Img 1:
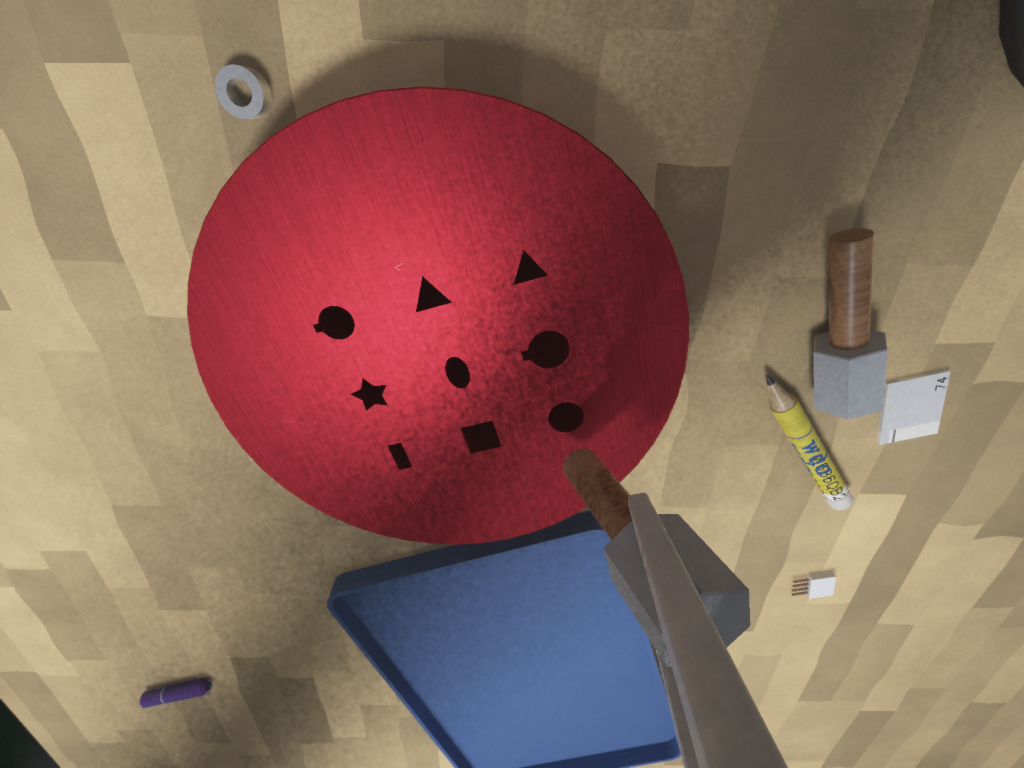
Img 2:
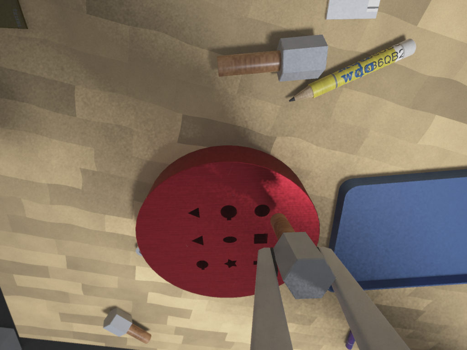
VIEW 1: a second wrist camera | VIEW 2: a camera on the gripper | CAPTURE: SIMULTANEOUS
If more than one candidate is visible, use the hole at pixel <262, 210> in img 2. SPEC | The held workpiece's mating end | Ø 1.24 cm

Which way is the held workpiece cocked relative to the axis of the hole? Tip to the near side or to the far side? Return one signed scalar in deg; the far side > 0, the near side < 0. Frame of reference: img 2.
+16
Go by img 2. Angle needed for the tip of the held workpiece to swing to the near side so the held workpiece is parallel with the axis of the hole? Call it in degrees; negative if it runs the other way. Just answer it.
+16
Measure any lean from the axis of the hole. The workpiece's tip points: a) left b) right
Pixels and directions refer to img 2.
a
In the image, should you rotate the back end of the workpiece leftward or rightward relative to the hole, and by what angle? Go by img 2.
Leftward, 5°
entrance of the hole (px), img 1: [566, 417]
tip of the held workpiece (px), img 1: [579, 464]
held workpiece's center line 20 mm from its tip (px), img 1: [607, 499]
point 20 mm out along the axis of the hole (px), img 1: [573, 451]
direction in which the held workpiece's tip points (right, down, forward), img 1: [-0.29, -0.42, 0.86]
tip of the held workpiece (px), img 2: [278, 220]
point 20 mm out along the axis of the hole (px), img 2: [265, 227]
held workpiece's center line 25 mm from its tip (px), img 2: [286, 236]
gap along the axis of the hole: 14 mm
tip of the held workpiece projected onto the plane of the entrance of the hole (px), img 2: [275, 209]
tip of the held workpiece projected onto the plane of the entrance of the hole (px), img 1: [574, 440]
